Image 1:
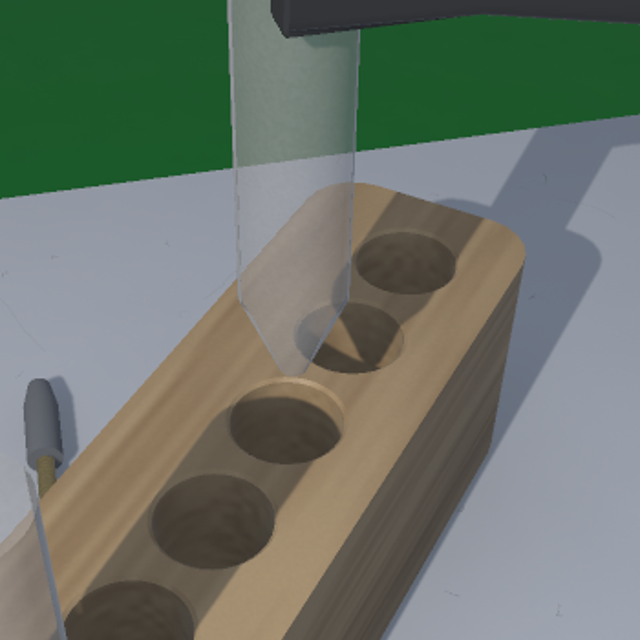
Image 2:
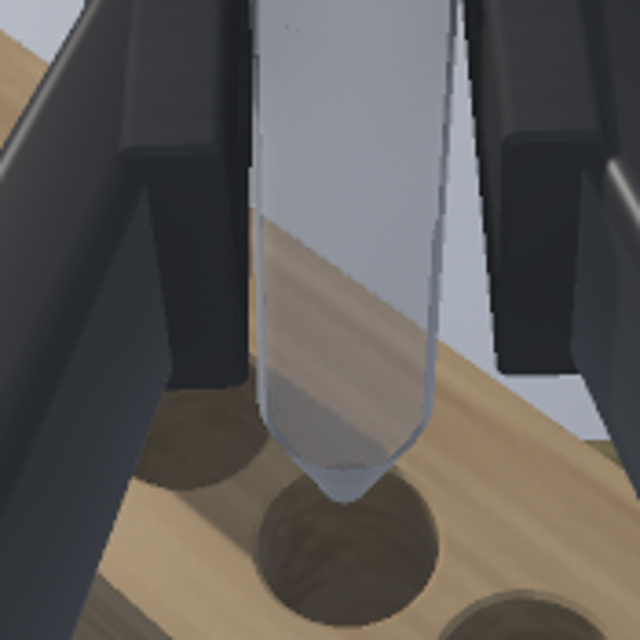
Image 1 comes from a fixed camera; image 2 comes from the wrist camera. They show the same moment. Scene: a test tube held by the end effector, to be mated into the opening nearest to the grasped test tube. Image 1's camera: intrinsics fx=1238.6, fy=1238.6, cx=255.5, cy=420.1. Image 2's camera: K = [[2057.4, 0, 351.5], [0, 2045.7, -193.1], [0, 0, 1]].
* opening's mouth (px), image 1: (286,419)
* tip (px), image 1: (293,367)
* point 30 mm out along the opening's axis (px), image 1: (288,281)
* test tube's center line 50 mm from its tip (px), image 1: (294,87)
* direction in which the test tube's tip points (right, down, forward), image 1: [0.02, 0.73, 0.68]
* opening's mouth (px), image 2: (348,539)
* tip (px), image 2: (344,484)
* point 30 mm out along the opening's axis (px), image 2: (338,368)
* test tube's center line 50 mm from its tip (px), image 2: (350,157)
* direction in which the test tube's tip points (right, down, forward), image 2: [-0.01, 0.78, 0.62]
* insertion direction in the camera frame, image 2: [0.03, 0.78, 0.62]
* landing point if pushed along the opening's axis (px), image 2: (347,547)
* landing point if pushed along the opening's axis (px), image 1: (292,418)
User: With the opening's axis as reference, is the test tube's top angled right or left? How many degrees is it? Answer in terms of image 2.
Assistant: right, 2.4°
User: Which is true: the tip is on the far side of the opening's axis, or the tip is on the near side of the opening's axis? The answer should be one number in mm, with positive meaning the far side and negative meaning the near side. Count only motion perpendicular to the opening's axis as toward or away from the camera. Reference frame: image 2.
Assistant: -1.0
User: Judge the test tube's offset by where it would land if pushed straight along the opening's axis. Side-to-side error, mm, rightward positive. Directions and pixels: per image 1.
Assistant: 1.0 mm
